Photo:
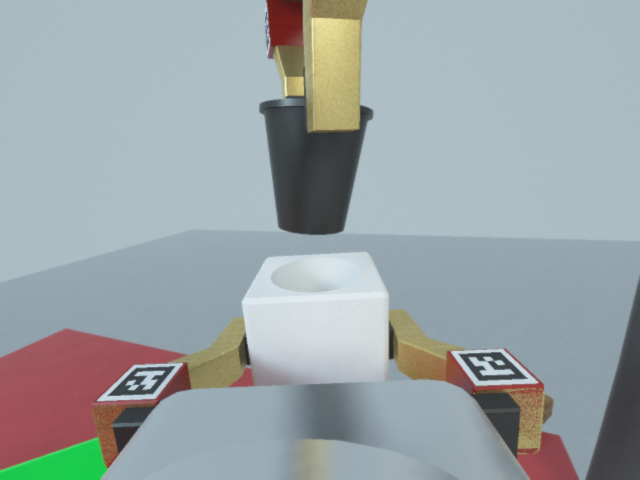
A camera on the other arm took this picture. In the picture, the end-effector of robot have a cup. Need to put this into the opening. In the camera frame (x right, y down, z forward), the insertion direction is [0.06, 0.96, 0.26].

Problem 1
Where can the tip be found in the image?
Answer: (311, 226)
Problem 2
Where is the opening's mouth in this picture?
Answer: (316, 272)
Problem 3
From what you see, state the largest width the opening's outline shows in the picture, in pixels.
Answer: 92 px
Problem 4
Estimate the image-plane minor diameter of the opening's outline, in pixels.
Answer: 34 px
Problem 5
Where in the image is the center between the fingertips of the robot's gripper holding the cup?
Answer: (313, 136)
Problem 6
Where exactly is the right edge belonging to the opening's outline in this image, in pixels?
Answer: (361, 269)
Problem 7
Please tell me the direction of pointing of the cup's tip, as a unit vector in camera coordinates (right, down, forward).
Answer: [-0.05, 0.97, 0.26]
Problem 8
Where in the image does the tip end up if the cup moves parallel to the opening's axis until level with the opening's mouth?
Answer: (314, 275)
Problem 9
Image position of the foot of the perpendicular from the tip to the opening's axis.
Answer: (313, 225)
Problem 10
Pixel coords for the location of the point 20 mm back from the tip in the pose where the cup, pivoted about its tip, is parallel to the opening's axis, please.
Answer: (307, 173)
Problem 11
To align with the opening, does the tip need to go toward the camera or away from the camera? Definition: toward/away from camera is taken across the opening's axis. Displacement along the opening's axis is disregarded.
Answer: away
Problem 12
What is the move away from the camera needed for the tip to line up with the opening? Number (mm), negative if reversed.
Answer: 3
